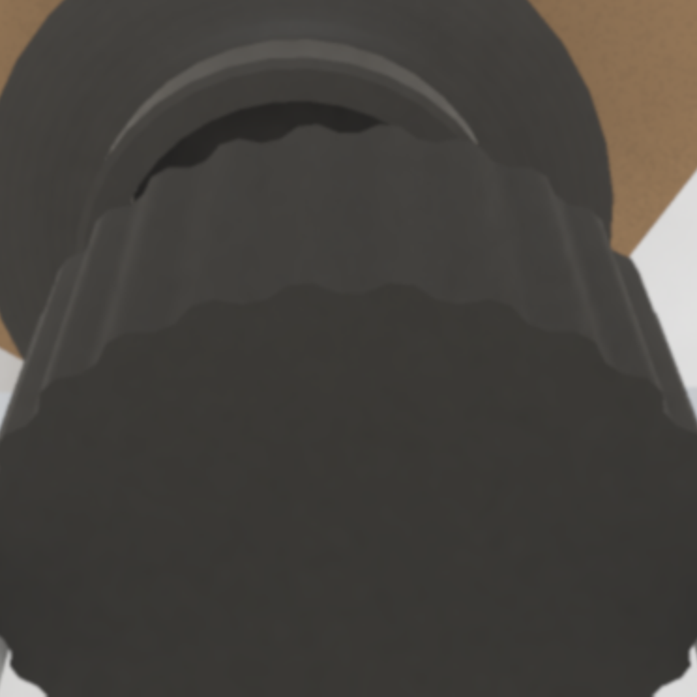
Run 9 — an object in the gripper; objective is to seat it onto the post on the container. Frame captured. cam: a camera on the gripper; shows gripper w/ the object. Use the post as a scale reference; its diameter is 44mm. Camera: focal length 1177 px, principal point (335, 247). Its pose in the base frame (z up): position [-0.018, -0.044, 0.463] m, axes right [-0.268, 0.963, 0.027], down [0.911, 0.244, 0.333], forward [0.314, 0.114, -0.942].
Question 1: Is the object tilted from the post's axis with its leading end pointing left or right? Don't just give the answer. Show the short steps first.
Leading end at (348, 403)
10 mm back along its center line: (349, 495)
If it were straight, that would be at (353, 468)
The difference has a component of 5.2 px left
At about 14.11 px/mm, that's 5.2 / 14.11 = 0.4 mm
Its back end leans asin(0.4 / 10) = 2° that way, so its leading end points right
Answer: Right
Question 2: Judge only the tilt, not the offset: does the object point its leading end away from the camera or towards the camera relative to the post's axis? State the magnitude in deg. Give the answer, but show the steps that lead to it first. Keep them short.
Leading end at (348, 403)
10 mm back along its center line: (349, 495)
If it were straight, that would be at (353, 468)
The difference has a component of 28.5 px away from the camera
At about 12.35 px/mm, that's 28.5 / 12.35 = 2.3 mm
Its back end leans asin(2.3 / 10) = 13° that way, so its leading end points towards the camera
Answer: Towards, 13°
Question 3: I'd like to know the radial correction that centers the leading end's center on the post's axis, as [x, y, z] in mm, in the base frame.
[0.6, -4.0, 0.0]
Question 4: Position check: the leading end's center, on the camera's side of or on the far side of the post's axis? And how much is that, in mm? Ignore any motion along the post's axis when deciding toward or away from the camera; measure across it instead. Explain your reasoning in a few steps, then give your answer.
Leading end at (348, 403), post at (297, 280)
Gap along the axis ≈ 25.6 mm
Pushed straight on, it lands at (338, 285)
Its miss has a component of 5.9 px away from the camera
Scale that way ≈ 9.43 px/mm
Offset = 5.9 / 9.43 = 0.6 mm
Answer: Far side, 0.6 mm
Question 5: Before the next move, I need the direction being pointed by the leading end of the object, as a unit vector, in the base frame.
[-0.23, -0.03, -0.97]
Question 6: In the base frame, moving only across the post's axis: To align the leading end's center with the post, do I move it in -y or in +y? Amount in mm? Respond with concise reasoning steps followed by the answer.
Move right ≈ -4.0 mm, along [-0.30, 0.95, 0.00]
Move away from the camera ≈ -0.6 mm, along [0.95, 0.30, 0.00]
y: -4.0 × 0.95 + -0.6 × 0.3 = -4.0 mm
Answer: -y, 4.0 mm
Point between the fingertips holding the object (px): (348, 448)
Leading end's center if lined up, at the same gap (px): (296, 398)
